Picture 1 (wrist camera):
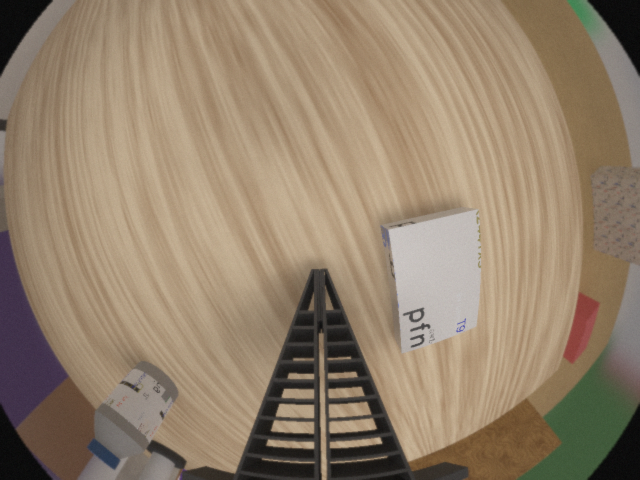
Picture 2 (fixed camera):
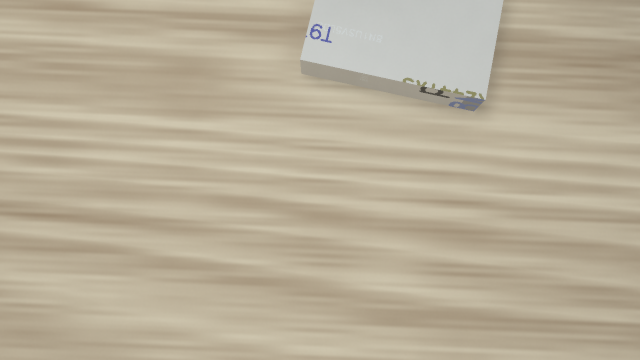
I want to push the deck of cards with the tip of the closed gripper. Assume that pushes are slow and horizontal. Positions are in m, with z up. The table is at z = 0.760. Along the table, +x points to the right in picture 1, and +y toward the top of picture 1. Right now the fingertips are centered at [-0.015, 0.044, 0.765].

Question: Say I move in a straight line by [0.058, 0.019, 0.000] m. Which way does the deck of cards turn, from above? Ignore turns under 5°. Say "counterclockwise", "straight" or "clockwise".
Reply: clockwise

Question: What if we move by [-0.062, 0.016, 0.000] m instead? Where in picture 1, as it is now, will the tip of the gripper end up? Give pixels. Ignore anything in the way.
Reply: [218, 250]

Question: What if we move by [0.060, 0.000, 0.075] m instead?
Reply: [491, 348]
